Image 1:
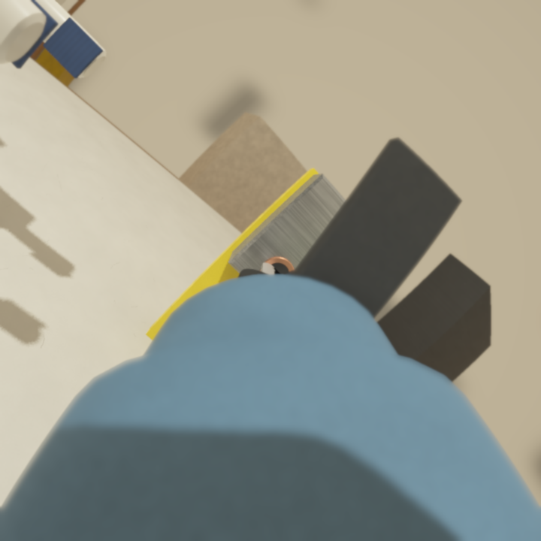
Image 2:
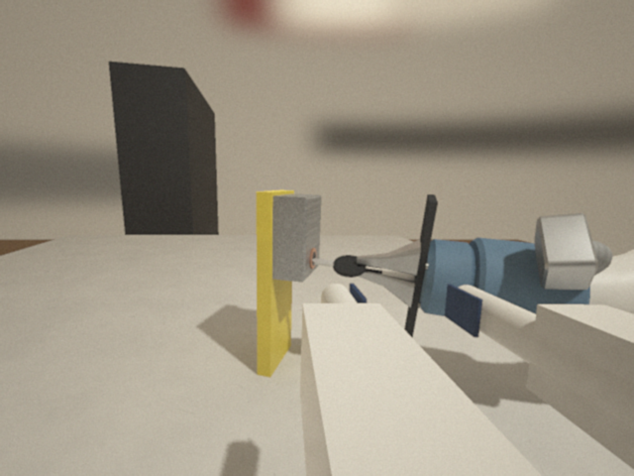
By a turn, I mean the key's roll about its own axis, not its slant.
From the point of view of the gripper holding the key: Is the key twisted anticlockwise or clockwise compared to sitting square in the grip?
anticlockwise
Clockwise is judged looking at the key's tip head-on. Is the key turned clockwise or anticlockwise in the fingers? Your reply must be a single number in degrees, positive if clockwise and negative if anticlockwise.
+8
